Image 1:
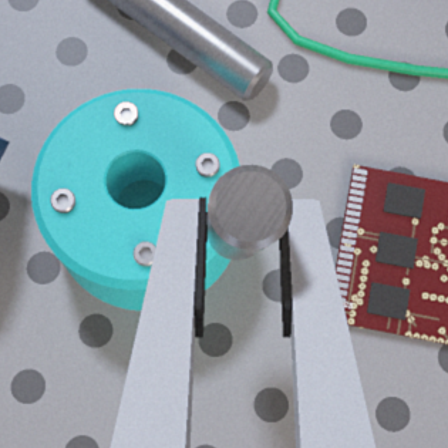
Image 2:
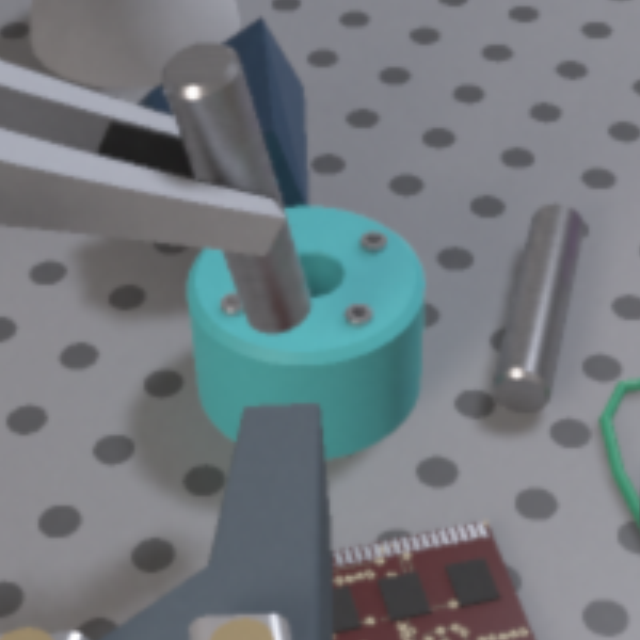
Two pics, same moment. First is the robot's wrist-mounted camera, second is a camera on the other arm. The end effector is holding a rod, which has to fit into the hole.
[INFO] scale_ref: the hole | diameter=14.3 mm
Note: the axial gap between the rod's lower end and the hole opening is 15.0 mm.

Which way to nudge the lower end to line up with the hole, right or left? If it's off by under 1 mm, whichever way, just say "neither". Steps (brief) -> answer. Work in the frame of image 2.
Lower end at (279, 312), hole at (309, 273)
Gap along the axis ≈ 15.0 mm
Pushed straight in, it lands at (282, 368)
Its miss has a component of 30.9 px left
Scale that way ≈ 4.87 px/mm
Offset = 30.9 / 4.87 = 6.3 mm
=> right
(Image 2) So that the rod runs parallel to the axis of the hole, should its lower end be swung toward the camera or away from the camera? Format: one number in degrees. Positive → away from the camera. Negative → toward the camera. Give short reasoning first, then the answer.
If it were straight, the rod would be seen about 48° from end-on
It's seen about 43° from end-on
Its tail end leans 48 - 43 = 5° toward the camera, so its lower end points away from the camera
=> -5
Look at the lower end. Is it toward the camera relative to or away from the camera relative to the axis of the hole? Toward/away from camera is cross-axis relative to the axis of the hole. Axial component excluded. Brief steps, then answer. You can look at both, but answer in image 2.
Image 2: lower end at (279, 312), hole at (309, 273)
Image 1: lower end at (236, 230), hole at (135, 179)
Let g be the gap along the axis, d the offset away from image 2's camera, and s the offset to the right in image 2
s ≈ -6.3 mm
In image 2 it looks -7.1 mm out along the axis: 0.76 g + 0.65 d + 0.01 s = -7.1
In image 1 it looks 17.5 mm across the axis (right is positive): -0.76 d + 0.64 s = 17.5
Solving: g = 15.0 mm, d = -28.3 mm
=> toward
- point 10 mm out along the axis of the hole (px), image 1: (131, 166)
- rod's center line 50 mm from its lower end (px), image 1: (247, 212)
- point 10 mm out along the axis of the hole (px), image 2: (308, 236)
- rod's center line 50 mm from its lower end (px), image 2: (214, 114)
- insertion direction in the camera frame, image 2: [0.02, 0.68, 0.73]
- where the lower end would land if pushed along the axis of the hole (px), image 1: (235, 247)
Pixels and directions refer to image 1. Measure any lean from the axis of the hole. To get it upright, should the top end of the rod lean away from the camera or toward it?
away
